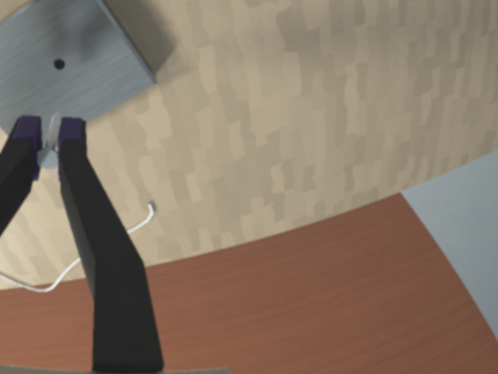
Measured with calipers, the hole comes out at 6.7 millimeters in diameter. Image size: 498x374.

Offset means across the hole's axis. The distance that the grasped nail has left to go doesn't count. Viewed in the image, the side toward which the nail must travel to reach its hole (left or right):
Left
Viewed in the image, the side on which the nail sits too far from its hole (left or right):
Right
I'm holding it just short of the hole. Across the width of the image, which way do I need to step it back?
To the left.
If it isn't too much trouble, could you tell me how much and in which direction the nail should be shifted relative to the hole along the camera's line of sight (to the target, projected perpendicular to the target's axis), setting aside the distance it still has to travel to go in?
9.6 mm toward the camera
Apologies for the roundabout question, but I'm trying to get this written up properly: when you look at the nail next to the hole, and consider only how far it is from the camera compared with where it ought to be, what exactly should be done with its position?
Move it closer to the camera
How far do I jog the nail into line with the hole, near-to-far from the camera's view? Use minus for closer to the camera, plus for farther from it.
-9.6 mm
